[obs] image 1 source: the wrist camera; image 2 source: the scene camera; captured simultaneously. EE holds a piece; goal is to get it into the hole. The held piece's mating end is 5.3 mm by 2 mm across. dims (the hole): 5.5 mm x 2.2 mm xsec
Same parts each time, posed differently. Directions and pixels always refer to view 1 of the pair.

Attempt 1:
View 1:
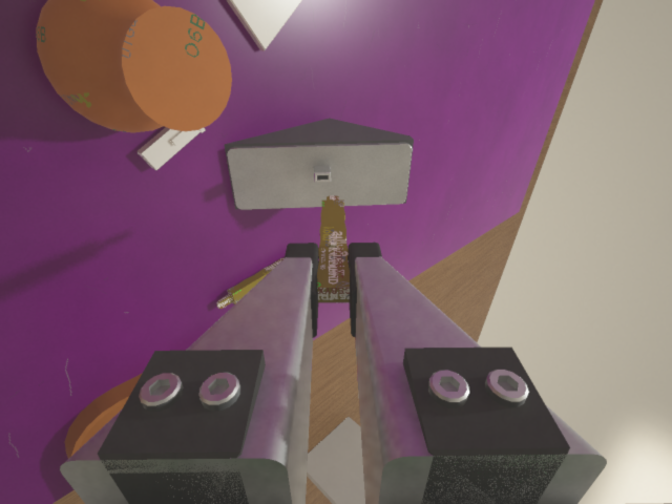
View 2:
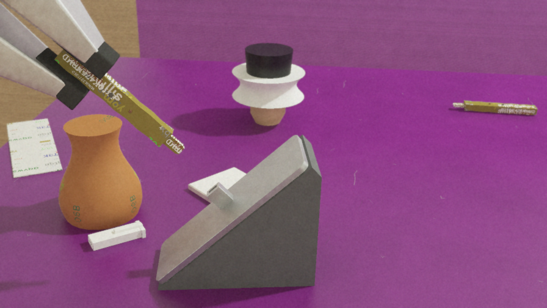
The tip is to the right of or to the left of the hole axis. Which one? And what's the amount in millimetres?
right, 3 mm
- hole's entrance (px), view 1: (322, 177)

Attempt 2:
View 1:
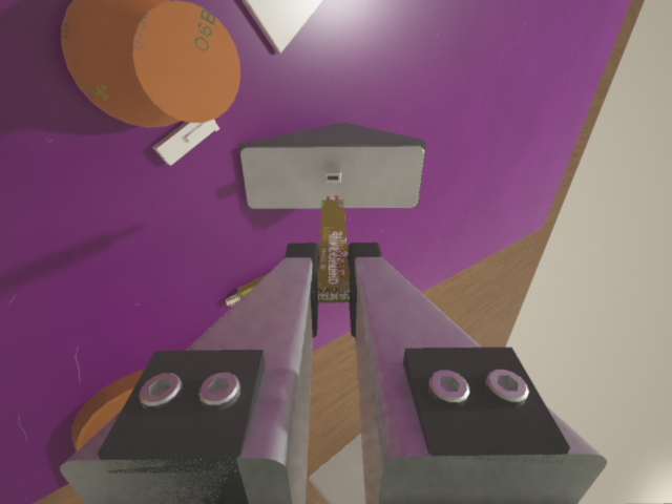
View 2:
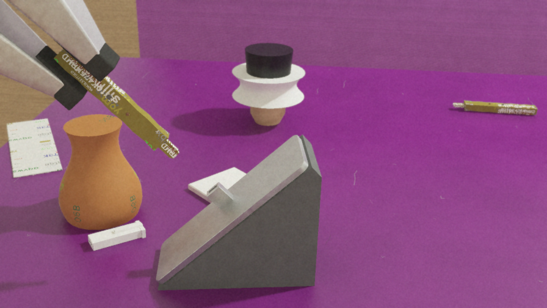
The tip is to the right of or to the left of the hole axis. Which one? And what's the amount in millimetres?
0 mm
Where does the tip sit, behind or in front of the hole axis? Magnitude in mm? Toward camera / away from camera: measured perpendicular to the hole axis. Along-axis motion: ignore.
0 mm
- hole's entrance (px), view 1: (332, 178)

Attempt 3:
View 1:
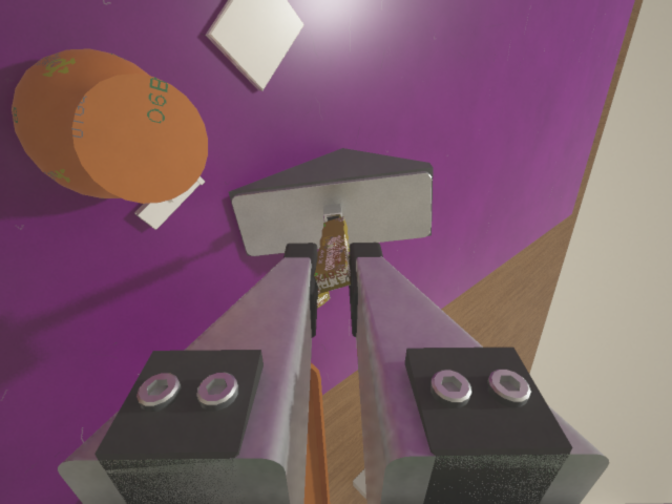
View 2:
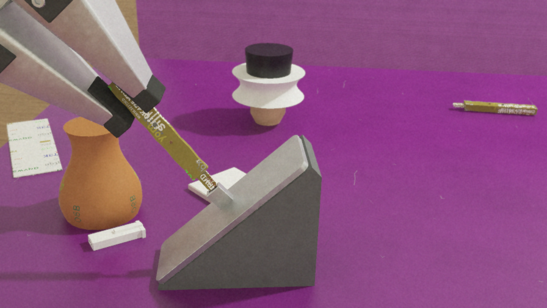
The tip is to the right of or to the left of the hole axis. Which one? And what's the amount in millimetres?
right, 1 mm
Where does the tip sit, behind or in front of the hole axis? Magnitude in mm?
behind, 1 mm
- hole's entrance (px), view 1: (333, 219)
